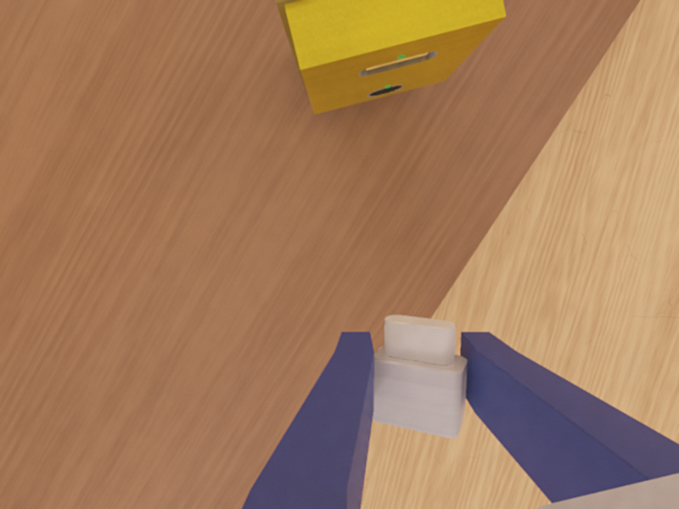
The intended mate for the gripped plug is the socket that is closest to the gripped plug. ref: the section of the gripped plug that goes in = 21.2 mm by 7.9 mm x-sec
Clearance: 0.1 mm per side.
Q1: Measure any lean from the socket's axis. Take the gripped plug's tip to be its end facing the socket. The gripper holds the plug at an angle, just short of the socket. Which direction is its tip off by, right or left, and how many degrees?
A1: Right, 14 degrees
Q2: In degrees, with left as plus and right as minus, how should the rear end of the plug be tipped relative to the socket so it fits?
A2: -14°
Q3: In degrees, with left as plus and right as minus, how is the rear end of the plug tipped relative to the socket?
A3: +14°
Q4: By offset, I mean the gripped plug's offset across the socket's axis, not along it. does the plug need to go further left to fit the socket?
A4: no
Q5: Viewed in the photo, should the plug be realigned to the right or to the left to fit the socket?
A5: Right
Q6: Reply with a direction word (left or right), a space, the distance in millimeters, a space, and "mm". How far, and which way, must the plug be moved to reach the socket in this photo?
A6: right 9.7 mm
